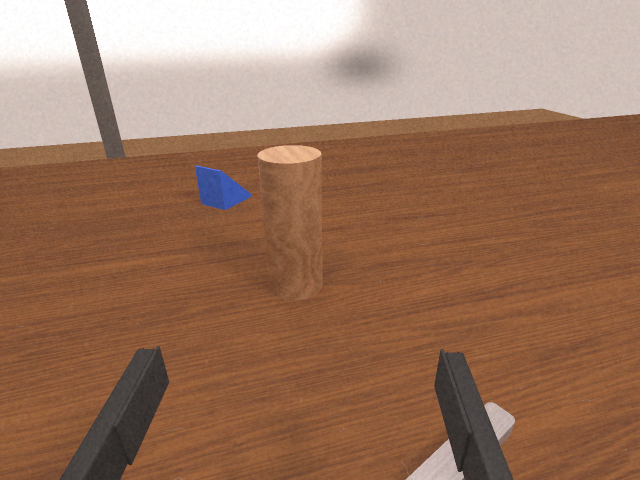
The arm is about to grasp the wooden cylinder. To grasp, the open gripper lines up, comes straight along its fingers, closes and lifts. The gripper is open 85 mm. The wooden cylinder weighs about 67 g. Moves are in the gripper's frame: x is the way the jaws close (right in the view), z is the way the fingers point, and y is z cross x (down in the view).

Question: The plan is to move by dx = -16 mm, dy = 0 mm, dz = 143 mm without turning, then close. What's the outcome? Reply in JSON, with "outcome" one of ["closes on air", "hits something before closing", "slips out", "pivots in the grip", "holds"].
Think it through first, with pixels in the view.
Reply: Open fingertips: (224, 194) and (359, 194)
Their height above the table: 71 mm
Way in: clear.
The fingers overlap it by 15 mm from their tips.
Width at the pads: 37 mm
Once gripped, the pads press on it about 10° from head-on.
Weight: about 67 g
Center of mass: (293, 224)
The pads can hold that.
Answer: {"outcome": "holds"}

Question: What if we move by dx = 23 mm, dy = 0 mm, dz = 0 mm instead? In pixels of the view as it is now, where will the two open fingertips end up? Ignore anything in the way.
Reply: (238, 365) and (514, 368)

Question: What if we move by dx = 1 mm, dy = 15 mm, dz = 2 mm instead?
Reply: (180, 391) and (433, 395)

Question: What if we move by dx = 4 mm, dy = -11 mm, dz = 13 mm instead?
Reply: (186, 311) and (446, 313)

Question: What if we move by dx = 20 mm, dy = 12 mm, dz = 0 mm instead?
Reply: (233, 391) and (495, 395)

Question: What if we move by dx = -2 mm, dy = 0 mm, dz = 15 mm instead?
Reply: (174, 331) and (420, 333)

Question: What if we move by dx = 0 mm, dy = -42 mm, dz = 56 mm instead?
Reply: (197, 177) and (417, 176)

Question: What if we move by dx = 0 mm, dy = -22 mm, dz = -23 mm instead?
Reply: (110, 371) and (472, 376)
